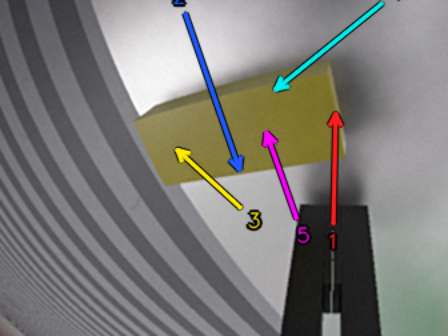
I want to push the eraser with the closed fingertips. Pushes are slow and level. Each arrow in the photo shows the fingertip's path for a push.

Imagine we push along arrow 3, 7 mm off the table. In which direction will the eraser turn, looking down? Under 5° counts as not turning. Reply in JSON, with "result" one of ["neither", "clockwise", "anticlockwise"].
{"result": "clockwise"}
